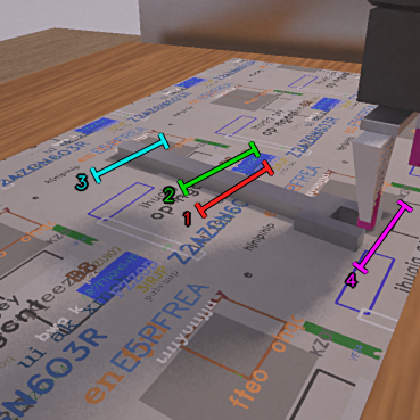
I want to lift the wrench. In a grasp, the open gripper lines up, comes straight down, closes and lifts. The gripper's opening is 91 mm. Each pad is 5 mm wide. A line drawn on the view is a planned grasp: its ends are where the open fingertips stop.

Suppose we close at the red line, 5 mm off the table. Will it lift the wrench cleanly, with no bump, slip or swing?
Yes
